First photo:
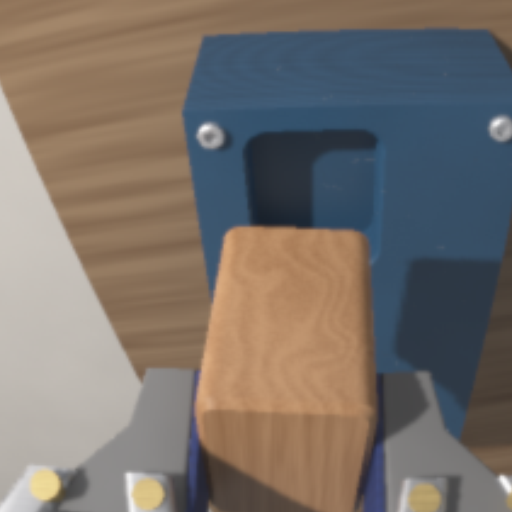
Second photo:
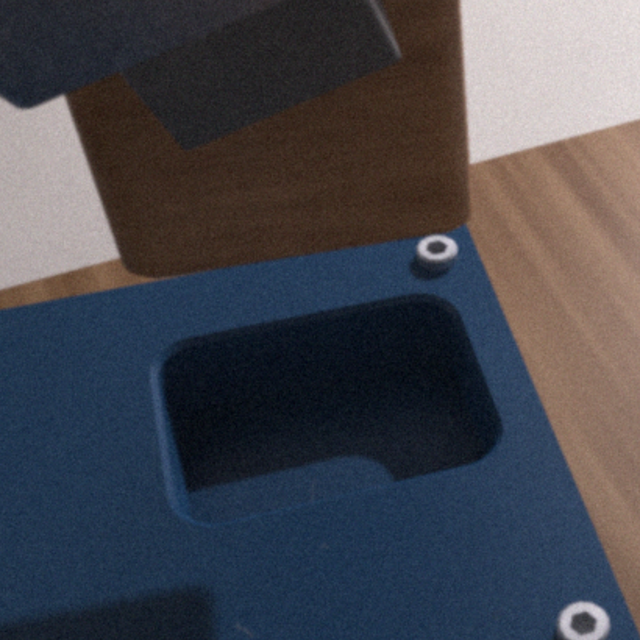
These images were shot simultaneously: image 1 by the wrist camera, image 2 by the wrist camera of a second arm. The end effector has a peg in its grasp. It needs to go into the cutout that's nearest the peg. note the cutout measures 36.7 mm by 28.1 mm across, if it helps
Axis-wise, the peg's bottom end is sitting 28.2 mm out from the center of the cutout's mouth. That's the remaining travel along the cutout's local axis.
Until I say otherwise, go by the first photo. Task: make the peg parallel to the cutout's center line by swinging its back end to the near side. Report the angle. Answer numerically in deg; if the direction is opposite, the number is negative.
0
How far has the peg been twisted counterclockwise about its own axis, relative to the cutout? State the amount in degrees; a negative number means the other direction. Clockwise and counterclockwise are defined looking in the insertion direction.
-3
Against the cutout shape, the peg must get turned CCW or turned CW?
CCW
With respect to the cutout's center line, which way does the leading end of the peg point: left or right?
Right
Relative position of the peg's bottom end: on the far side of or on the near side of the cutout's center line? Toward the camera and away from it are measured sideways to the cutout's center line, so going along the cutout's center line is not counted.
Near side
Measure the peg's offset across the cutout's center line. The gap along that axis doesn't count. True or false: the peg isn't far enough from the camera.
True
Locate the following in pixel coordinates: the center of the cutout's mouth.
(315, 205)
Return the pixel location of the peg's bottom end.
(295, 294)
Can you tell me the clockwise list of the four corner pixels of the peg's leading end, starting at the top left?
(231, 226), (363, 231), (350, 350), (238, 345)
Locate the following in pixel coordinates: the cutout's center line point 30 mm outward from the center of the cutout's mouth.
(318, 304)
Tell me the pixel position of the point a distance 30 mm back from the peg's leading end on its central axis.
(287, 429)
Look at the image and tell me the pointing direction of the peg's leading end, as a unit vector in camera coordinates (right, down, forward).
[0.07, -0.62, 0.78]
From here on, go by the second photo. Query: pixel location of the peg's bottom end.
(292, 186)
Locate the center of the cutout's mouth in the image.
(324, 399)
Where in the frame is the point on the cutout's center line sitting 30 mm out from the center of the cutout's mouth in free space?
(286, 199)
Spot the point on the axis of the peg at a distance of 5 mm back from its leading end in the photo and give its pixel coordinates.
(284, 145)
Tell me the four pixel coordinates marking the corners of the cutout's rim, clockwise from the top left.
(152, 349), (444, 290), (506, 451), (179, 529)
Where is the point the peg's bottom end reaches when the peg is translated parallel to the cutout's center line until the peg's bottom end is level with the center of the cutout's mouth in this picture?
(326, 372)
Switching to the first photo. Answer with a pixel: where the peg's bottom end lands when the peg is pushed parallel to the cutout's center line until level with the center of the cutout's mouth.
(296, 202)
